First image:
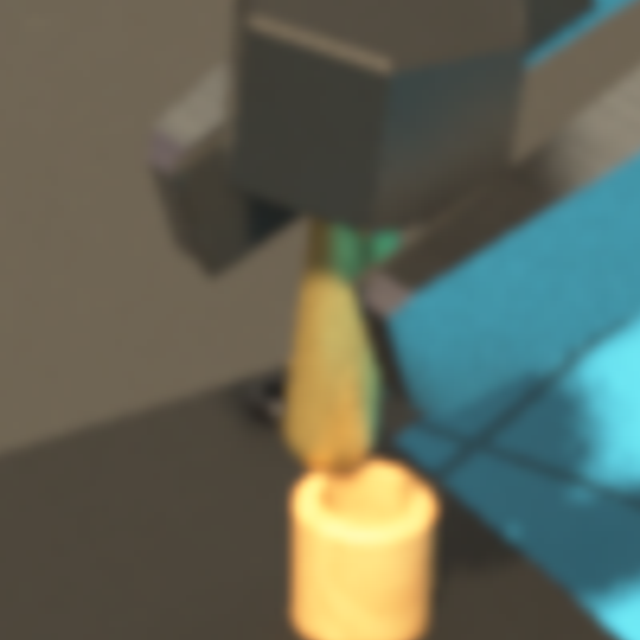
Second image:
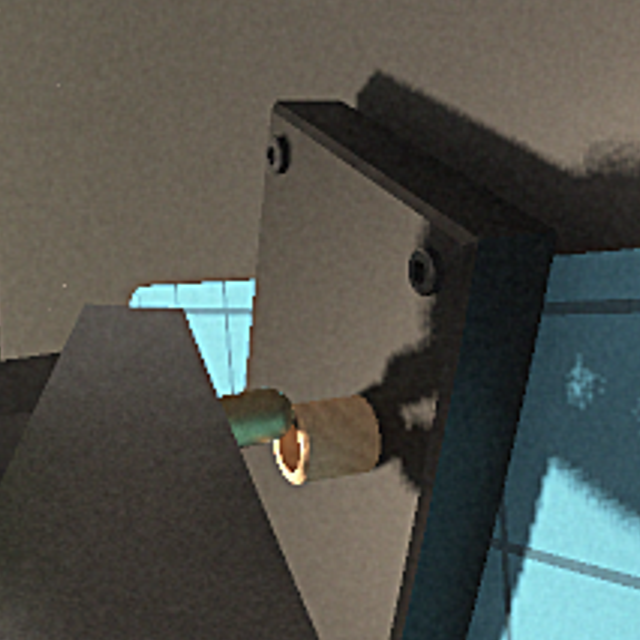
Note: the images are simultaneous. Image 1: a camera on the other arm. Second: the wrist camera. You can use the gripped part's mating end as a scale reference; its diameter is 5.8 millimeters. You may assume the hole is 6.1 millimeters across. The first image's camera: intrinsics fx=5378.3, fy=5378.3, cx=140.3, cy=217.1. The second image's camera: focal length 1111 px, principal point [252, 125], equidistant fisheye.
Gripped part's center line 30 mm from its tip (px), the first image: [375, 54]
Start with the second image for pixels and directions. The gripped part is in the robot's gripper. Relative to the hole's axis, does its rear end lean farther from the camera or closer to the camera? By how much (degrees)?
Closer, 2°
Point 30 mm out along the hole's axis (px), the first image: [380, 87]
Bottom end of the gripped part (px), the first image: [325, 464]
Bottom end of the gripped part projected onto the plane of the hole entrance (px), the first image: [325, 466]
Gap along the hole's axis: 0.2 mm
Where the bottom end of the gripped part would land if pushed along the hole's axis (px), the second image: [291, 409]
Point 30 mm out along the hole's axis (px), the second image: [13, 479]
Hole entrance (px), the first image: [365, 498]
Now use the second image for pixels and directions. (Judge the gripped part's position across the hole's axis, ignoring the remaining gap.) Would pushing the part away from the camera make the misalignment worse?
No
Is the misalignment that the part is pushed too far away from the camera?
No
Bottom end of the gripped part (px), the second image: [290, 409]
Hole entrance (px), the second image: [288, 445]
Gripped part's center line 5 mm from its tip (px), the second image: [248, 418]
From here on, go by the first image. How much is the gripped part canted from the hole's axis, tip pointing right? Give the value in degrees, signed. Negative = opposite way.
-4
